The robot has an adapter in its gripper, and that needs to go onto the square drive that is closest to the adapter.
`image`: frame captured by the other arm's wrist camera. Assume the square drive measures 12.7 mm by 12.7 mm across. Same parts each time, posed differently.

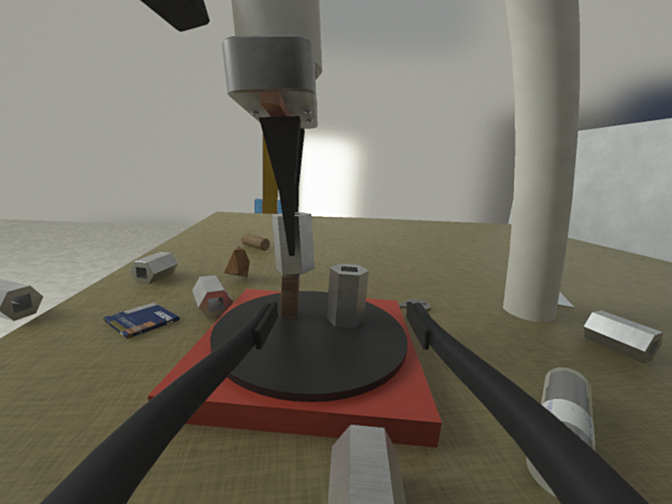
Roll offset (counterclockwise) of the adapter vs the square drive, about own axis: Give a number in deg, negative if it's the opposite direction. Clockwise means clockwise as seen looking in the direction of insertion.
0.0
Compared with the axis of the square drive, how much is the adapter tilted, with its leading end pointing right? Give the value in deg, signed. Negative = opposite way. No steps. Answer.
5.7
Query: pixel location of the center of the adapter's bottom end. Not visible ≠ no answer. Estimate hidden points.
(295, 269)
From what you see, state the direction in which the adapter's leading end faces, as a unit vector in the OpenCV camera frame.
[0.04, 0.97, 0.22]

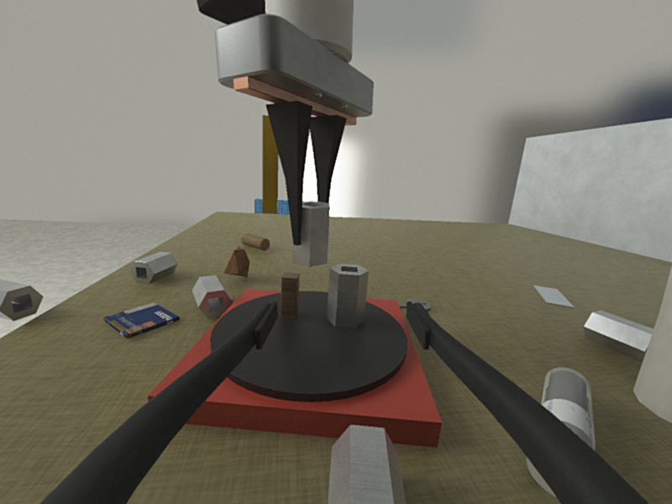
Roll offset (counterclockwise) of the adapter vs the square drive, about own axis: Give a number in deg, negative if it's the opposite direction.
-24.4
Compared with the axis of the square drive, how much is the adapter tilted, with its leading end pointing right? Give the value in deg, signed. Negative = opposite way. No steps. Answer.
1.0
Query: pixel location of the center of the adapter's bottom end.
(310, 259)
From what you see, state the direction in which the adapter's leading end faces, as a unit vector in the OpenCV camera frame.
[-0.06, 0.94, 0.34]

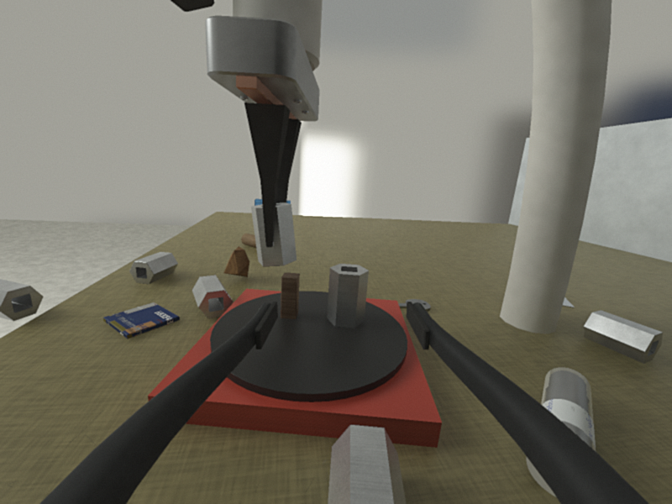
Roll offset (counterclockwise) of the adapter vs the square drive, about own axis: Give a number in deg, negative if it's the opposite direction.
0.0
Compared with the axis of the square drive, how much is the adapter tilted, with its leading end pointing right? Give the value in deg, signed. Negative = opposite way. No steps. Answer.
7.1
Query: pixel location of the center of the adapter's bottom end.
(277, 261)
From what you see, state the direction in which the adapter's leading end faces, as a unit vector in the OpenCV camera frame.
[0.06, 0.96, 0.26]
